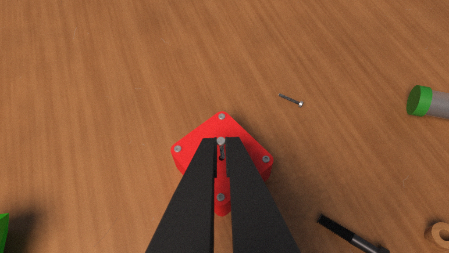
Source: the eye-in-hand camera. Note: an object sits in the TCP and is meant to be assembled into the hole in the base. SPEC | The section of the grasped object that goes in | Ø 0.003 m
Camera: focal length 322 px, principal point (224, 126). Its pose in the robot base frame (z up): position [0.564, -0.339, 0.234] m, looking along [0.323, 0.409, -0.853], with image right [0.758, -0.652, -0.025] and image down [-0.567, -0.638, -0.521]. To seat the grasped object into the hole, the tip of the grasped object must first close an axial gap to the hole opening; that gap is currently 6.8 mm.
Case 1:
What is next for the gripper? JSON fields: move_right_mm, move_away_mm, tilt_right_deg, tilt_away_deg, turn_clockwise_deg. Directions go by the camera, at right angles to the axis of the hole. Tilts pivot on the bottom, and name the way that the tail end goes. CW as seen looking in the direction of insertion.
{"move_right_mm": -0.8, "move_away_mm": 2.7, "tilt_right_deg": 1, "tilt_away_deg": -2, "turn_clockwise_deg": 0}

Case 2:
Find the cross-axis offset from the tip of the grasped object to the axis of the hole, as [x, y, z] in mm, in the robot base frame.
[1.0, 2.7, 0.0]

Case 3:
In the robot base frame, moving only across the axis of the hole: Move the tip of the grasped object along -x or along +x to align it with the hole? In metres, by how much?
0.0010 m +x

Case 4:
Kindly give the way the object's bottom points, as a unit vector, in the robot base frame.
[-0.01, -0.04, -1.00]

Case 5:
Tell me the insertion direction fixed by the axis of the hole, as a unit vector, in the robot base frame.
[0.00, 0.00, -1.00]

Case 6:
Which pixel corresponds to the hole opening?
(221, 157)

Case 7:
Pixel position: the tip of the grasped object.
(222, 157)

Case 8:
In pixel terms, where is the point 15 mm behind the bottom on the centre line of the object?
(221, 146)

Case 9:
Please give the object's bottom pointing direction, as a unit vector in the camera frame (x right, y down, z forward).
[0.04, 0.55, 0.83]

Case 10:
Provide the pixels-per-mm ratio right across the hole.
1.4

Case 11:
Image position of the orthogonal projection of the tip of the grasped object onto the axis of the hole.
(221, 153)
